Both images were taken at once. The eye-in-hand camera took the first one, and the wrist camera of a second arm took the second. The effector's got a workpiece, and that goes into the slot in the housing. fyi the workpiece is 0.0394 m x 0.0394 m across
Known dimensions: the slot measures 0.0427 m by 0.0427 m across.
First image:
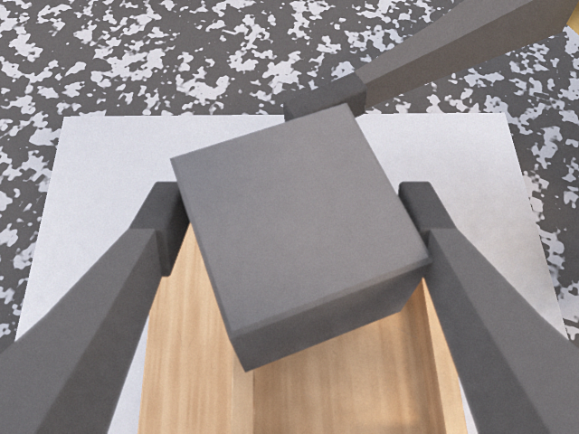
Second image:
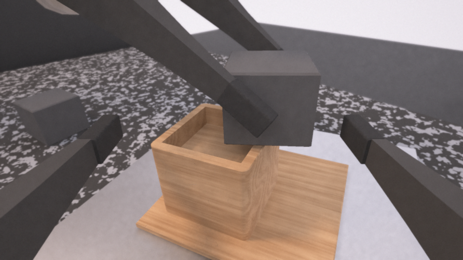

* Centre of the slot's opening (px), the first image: (344, 356)
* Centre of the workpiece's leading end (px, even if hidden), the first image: (294, 268)
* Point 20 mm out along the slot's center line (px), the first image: (355, 335)
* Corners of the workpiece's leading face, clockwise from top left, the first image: (201, 230), (333, 185), (394, 310), (247, 368)
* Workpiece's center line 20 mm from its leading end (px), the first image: (294, 236)
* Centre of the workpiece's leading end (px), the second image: (266, 126)
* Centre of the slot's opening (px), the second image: (220, 129)
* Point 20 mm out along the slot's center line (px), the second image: (217, 94)
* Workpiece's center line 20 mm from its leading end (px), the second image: (267, 89)
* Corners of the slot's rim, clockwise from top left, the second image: (161, 142), (205, 106), (271, 118), (241, 163)
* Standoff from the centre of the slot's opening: 1.0 mm
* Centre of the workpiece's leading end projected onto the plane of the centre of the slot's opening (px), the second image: (266, 127)
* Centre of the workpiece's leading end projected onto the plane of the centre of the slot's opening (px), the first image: (294, 270)
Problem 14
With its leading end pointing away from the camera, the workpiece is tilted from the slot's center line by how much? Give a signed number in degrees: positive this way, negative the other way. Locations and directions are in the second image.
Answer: -2
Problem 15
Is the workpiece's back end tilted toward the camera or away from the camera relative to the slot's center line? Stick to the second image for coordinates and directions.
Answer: Away
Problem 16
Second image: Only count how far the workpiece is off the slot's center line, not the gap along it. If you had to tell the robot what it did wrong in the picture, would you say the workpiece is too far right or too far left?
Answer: I'd say it's too far right.
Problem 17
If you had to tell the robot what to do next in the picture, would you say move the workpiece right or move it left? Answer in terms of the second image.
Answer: I'd say move it left.
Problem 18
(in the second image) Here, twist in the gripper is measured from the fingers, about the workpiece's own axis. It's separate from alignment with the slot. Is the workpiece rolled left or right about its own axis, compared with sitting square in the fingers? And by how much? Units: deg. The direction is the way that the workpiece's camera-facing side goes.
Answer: 21° right
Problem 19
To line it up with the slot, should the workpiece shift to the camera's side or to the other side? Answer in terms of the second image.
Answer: the camera's side
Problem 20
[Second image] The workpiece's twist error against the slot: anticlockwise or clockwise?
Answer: The twist error is anticlockwise.
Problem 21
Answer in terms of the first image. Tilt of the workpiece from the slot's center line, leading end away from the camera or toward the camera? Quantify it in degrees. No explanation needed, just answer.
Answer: 1° away
